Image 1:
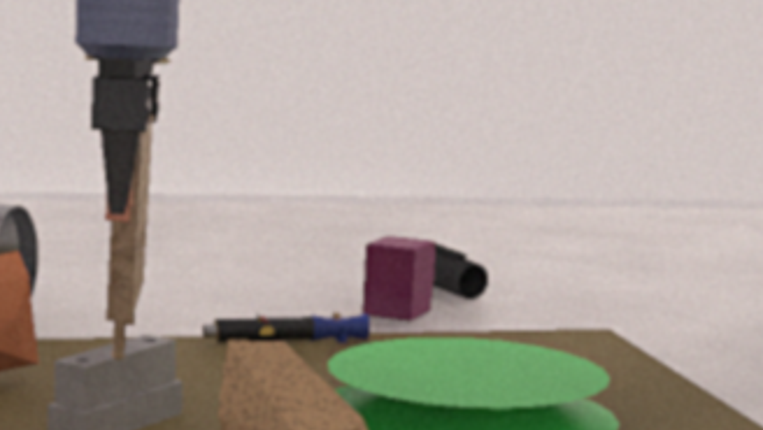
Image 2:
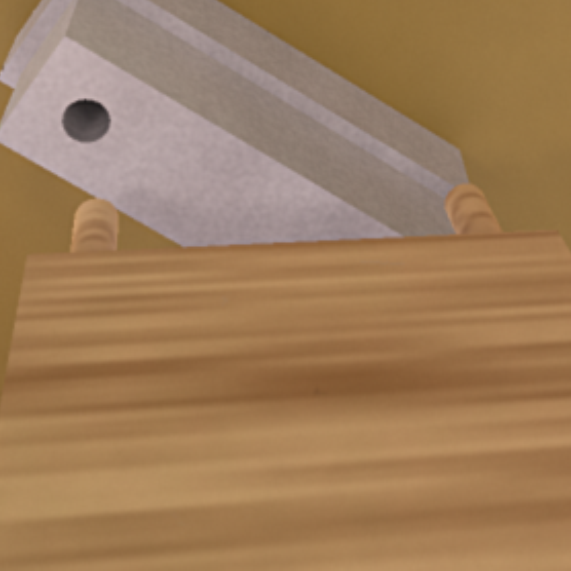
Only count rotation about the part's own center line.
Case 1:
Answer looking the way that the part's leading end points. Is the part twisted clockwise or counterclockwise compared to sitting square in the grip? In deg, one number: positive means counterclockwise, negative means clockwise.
-1
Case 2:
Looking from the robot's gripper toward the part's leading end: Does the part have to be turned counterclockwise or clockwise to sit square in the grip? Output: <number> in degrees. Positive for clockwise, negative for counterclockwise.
-1
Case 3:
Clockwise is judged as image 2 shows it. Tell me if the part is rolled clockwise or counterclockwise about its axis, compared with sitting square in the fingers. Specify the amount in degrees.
clockwise, 1 degree
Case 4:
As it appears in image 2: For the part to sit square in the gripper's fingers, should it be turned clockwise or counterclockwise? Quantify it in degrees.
counterclockwise, 1 degree
